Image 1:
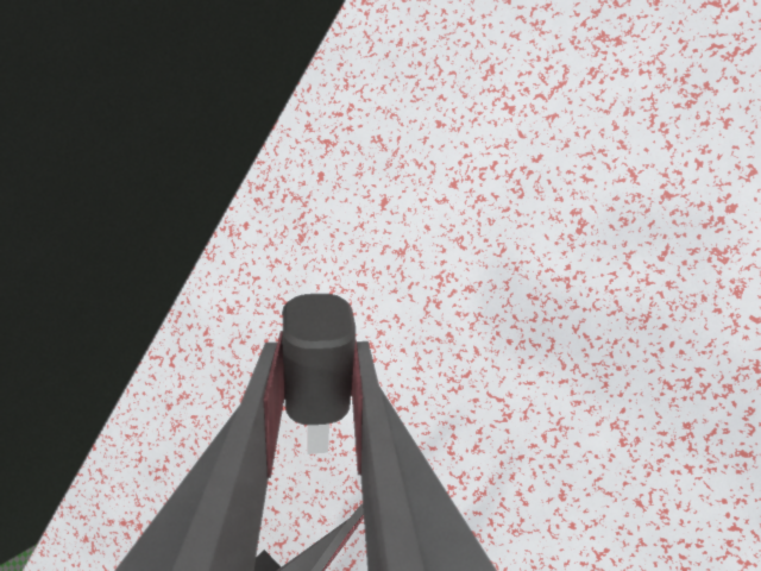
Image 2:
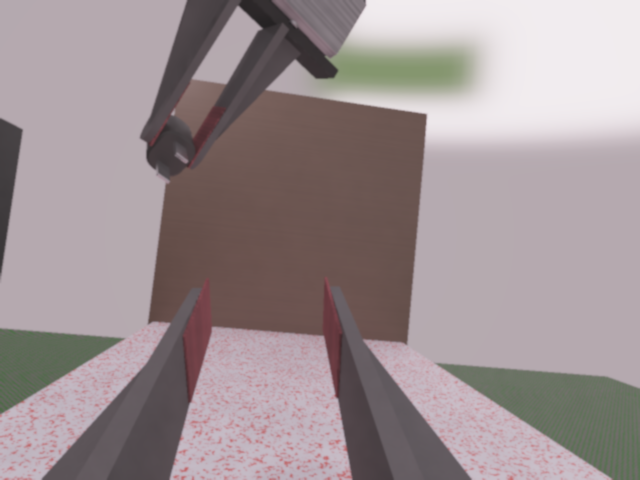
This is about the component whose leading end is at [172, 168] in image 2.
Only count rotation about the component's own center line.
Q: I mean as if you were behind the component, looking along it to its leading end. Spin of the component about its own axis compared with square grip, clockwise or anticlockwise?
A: anticlockwise

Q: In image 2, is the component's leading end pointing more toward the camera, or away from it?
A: toward
